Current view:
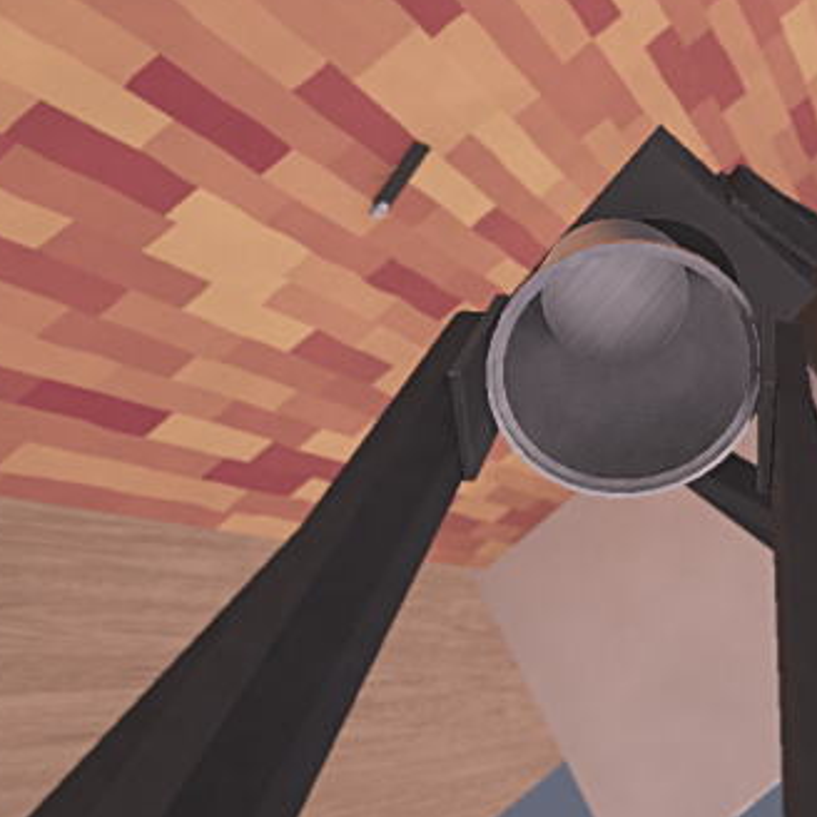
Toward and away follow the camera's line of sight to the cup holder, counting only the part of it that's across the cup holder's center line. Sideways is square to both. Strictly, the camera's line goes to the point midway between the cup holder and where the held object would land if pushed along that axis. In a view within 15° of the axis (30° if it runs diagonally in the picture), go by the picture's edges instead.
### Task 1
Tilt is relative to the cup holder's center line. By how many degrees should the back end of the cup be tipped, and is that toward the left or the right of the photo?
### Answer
11°, toward the left.

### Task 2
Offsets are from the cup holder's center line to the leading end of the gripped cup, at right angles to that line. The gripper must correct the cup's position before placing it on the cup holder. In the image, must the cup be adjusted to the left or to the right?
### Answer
To the right

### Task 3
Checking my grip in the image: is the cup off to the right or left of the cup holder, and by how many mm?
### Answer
Left, 9 mm
